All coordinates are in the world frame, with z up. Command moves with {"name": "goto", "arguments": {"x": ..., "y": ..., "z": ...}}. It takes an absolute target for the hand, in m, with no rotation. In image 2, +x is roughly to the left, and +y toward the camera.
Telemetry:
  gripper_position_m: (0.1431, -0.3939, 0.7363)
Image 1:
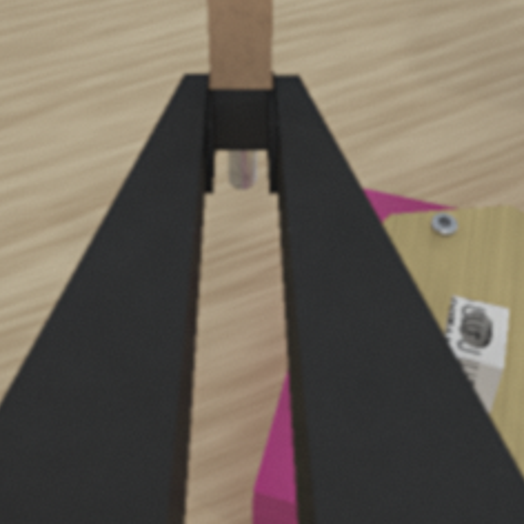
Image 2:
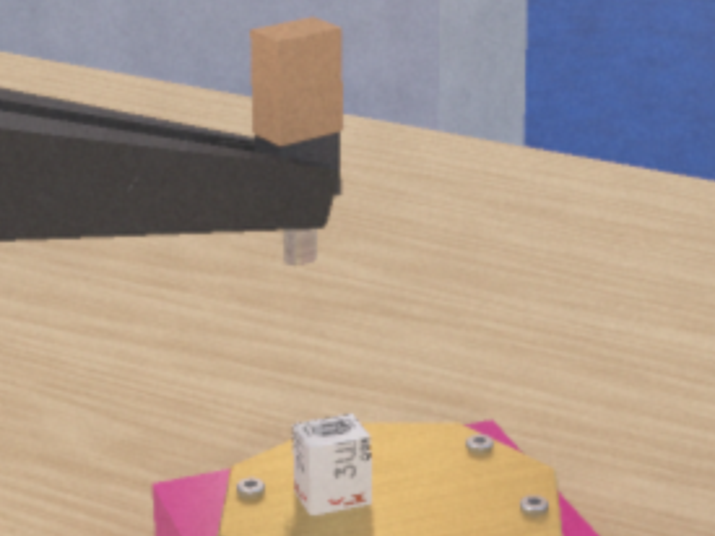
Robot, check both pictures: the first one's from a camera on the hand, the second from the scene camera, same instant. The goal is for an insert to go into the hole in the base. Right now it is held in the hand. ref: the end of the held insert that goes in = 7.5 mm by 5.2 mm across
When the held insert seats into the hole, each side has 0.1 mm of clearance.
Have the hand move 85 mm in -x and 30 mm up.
{"name": "goto", "arguments": {"x": 0.0581, "y": -0.3939, "z": 0.7663}}
